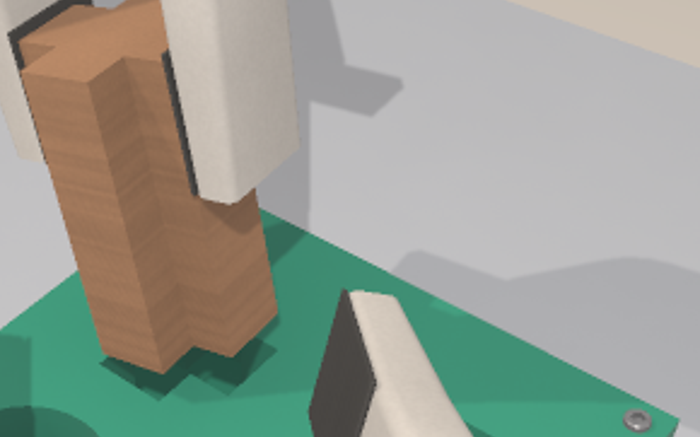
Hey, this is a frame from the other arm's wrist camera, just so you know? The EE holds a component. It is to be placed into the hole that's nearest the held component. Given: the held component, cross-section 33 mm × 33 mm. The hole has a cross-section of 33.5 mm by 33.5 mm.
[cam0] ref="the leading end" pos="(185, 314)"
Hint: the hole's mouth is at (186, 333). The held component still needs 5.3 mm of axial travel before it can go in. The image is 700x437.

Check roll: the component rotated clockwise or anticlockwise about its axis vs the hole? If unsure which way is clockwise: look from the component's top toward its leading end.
anticlockwise

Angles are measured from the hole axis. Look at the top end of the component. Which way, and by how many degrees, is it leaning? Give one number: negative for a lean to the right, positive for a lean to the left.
+9.0°

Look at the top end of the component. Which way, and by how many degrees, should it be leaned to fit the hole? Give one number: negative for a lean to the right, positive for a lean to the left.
-9.0°

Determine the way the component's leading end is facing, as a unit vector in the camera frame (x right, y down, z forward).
[0.21, 0.78, 0.59]

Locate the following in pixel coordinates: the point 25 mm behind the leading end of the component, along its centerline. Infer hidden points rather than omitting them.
(159, 203)

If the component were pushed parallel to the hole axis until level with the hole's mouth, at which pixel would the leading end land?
(186, 333)

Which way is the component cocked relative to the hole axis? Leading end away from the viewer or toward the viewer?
toward

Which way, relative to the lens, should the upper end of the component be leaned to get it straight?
Toward the lens

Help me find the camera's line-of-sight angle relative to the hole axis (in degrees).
44.7
